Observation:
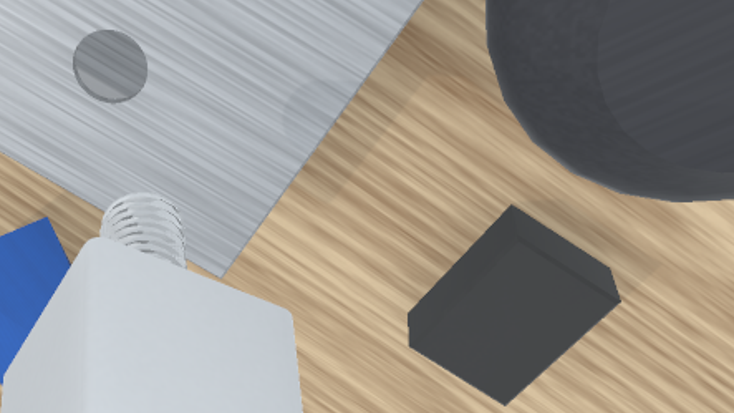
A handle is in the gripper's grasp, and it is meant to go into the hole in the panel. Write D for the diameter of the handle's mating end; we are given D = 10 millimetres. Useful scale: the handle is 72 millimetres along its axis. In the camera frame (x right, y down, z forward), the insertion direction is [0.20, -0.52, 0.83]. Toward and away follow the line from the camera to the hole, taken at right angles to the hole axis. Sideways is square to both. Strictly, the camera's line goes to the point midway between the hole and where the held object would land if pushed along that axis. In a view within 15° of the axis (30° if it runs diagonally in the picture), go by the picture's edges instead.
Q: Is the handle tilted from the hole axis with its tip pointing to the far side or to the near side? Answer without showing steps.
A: Near side
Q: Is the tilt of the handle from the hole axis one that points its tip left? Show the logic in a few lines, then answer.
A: Tip at x=142, y=224
20 mm back along its center line: x=144, y=342
If it were straight, that would be at x=103, y=318
The difference has a component of 48.2 px right
At about 9.74 px/mm, that's 48.2 / 9.74 = 4.9 mm
Its tail end leans asin(4.9 / 20) = 14° that way, so its tip points left
Final answer: Yes
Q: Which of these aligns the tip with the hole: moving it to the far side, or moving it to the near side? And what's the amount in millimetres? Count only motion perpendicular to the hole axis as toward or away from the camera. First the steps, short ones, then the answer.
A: Tip at x=142, y=224, hole at x=110, y=67
Gap along the axis ≈ 26.3 mm
Pushed straight in, it lands at x=180, y=133
Its miss has a component of 25.3 px to the far side
Scale that way ≈ 6.68 px/mm
Offset = 25.3 / 6.68 = 3.8 mm
Final answer: Near side, 3.8 mm
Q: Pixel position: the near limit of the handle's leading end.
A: x=159, y=194
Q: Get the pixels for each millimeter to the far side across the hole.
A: 6.8
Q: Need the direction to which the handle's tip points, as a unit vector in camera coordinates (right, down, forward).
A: [-0.01, -0.65, 0.76]
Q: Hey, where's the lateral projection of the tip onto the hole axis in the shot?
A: x=58, y=148
